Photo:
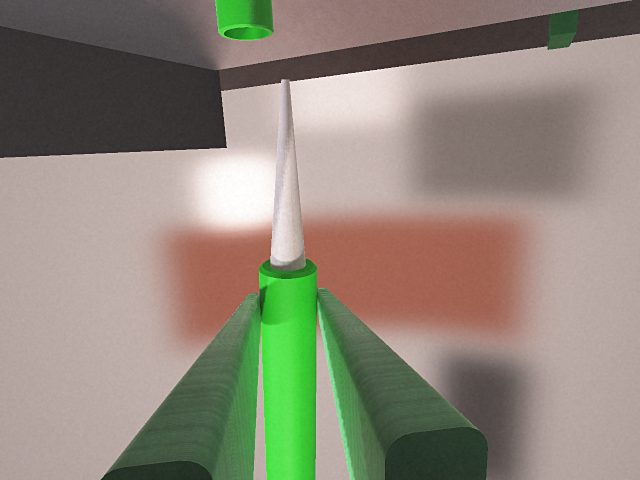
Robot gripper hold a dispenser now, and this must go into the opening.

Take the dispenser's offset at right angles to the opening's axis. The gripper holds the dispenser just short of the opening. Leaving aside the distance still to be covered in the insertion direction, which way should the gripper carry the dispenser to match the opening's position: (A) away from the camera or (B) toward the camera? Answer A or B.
A
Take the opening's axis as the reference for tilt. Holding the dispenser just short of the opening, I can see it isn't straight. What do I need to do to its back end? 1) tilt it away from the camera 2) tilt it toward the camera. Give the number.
2
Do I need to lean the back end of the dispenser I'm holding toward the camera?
Yes.
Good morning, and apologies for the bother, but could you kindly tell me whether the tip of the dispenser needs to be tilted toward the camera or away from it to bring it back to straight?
Away
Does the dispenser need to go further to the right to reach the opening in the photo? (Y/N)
N
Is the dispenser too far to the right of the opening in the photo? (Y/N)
Y
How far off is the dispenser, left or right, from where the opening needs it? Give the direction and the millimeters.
9.1 mm right
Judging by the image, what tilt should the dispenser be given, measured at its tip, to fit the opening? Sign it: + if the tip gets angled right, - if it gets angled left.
-3°
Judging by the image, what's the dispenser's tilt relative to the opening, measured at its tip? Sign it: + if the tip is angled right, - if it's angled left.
3°
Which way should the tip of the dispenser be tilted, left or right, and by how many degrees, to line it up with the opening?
Left, 3 degrees
